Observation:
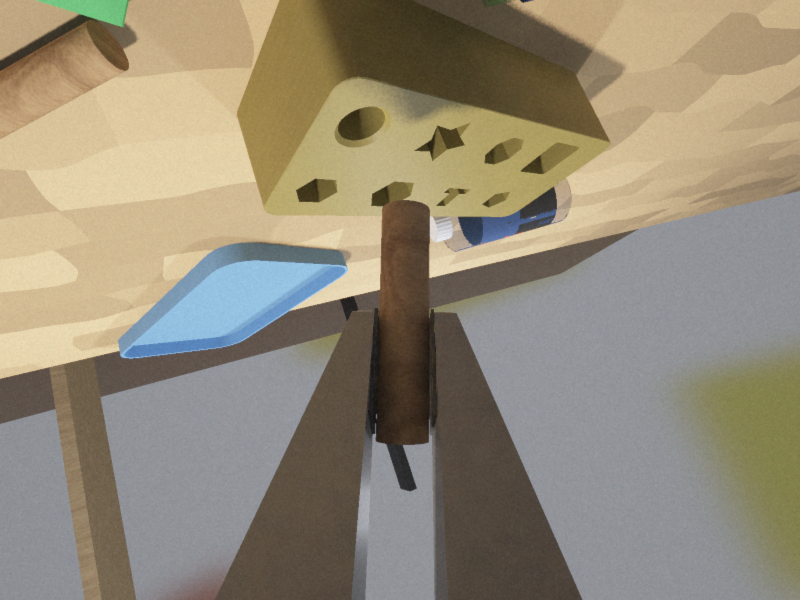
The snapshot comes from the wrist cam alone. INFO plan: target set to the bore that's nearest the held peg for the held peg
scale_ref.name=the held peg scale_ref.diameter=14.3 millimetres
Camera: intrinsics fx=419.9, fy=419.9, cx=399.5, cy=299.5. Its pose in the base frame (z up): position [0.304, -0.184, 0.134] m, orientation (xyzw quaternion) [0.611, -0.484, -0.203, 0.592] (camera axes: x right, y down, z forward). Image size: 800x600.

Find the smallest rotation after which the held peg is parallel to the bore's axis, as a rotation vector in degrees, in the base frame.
[17, 11, 0]
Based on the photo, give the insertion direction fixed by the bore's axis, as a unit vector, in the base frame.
[0.00, 0.00, -1.00]
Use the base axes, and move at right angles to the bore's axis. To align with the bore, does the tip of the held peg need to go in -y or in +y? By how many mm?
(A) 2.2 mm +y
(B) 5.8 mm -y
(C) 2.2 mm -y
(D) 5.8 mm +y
C
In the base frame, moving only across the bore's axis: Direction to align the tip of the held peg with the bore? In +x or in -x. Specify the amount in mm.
-x, 8.9 mm
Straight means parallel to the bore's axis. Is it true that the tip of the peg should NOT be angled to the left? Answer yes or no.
no
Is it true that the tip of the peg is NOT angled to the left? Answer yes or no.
yes
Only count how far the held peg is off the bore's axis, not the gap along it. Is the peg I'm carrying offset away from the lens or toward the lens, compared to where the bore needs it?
It's offset toward the lens.
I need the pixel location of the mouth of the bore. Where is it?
[363, 128]
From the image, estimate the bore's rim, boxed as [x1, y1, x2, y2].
[339, 110, 386, 144]
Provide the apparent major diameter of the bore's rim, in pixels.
49 px
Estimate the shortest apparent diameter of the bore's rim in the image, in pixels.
30 px
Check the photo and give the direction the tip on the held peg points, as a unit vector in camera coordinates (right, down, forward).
[0.02, -0.98, 0.20]
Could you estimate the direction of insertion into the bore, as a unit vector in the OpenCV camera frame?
[-0.33, -0.92, 0.22]
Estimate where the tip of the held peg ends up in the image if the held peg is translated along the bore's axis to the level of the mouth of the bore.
[367, 108]
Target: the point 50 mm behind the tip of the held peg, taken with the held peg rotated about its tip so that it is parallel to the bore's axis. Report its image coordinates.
[466, 370]
